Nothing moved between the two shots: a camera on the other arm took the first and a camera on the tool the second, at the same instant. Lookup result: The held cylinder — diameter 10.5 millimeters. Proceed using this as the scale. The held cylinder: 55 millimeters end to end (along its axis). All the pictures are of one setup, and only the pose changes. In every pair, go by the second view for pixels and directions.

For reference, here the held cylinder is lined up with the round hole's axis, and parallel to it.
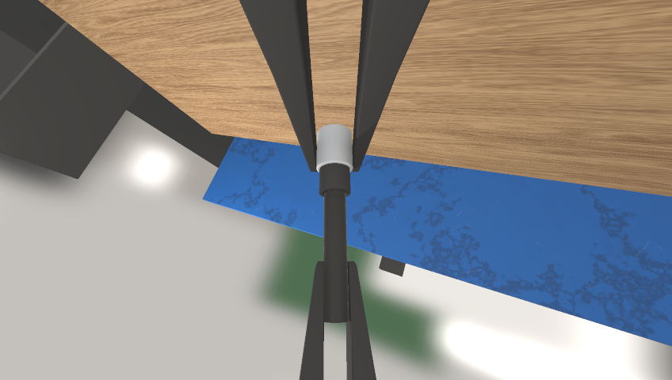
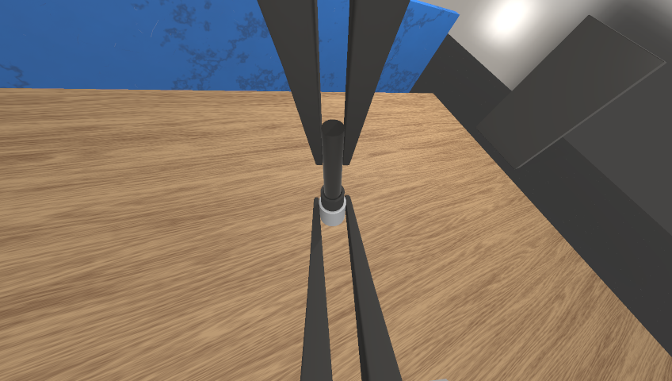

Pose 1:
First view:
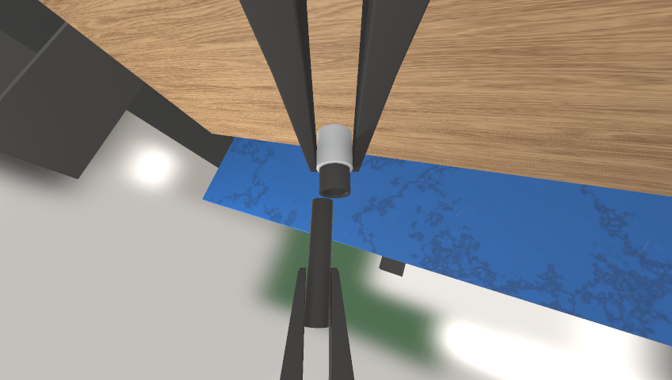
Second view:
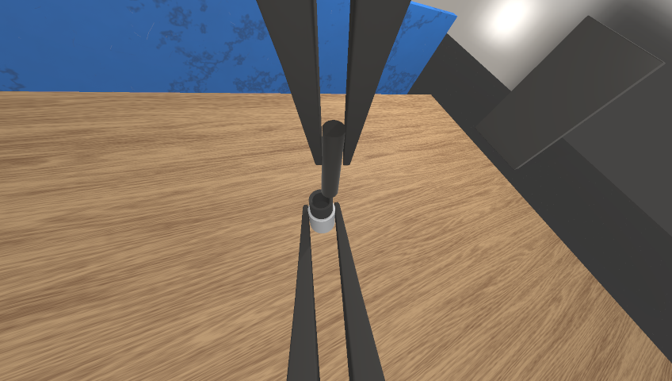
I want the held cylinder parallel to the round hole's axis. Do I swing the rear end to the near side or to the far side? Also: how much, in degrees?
far side, 1 degree
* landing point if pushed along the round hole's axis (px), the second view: (329, 192)

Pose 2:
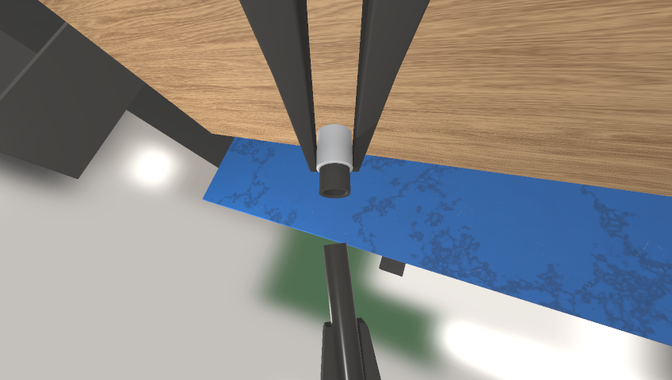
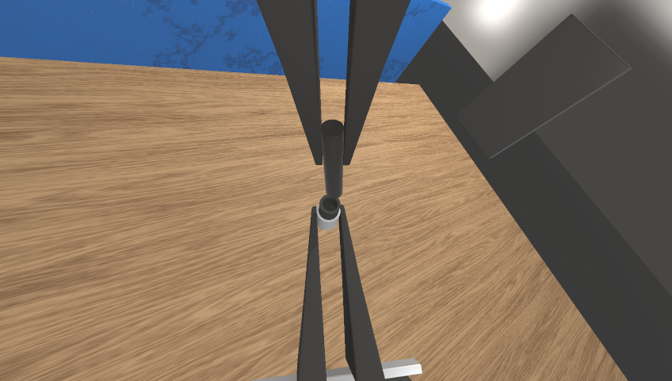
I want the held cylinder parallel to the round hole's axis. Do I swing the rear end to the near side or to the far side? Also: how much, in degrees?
near side, 4 degrees
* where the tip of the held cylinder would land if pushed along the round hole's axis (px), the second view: (330, 206)

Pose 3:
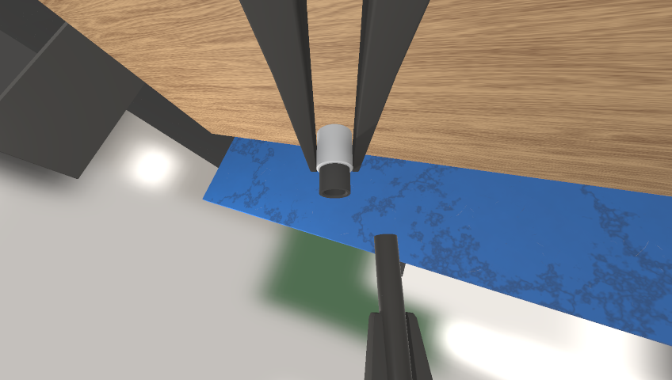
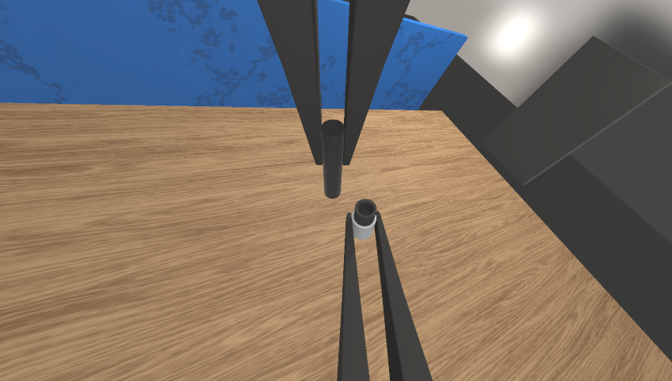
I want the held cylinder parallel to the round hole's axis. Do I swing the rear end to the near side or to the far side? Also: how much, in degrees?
far side, 3 degrees
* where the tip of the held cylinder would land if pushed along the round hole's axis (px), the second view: (332, 208)

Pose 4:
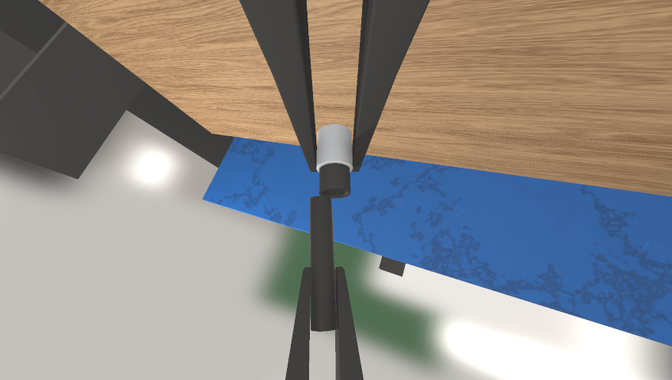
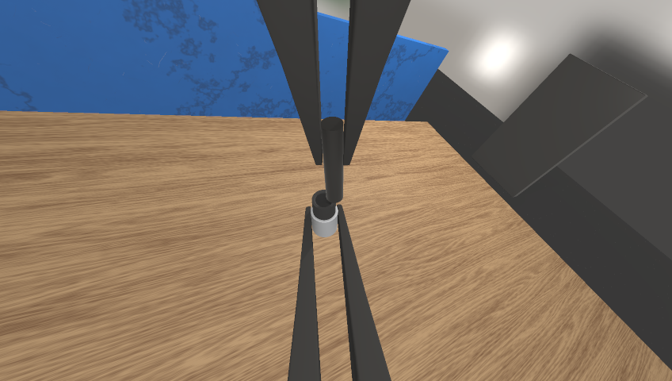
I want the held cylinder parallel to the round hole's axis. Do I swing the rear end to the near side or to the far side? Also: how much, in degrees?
0 degrees
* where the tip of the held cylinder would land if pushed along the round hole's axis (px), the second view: (334, 199)
